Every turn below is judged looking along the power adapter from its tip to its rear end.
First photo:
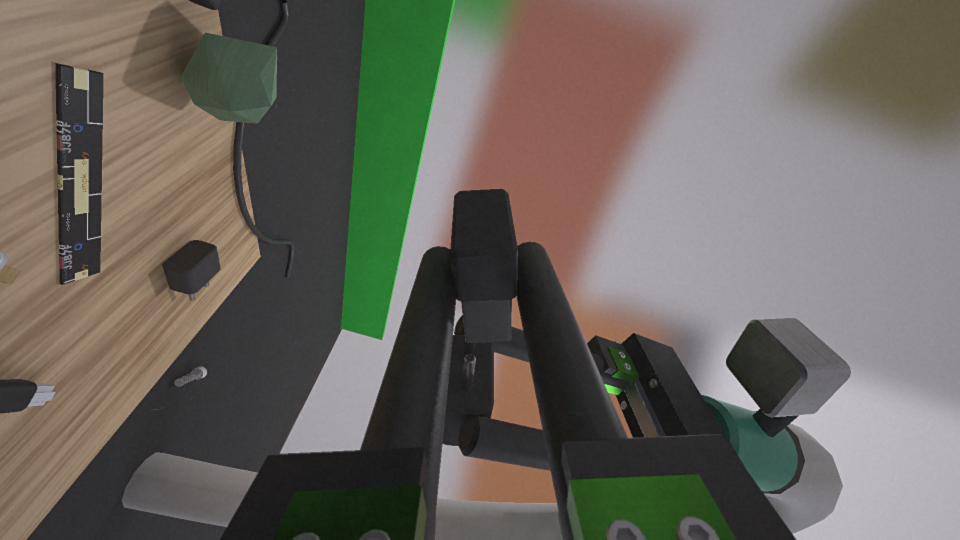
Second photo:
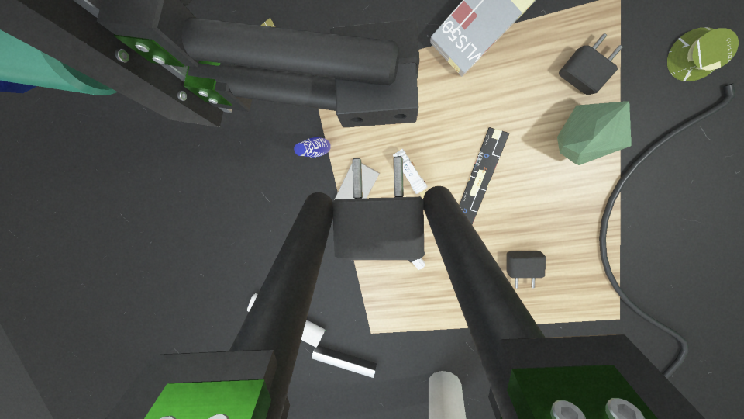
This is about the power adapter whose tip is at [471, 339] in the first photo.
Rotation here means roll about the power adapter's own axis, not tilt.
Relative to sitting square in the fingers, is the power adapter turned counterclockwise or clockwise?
Clockwise
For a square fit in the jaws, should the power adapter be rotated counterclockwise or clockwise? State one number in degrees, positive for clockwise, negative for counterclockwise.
-6
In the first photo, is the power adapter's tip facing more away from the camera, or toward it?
Toward
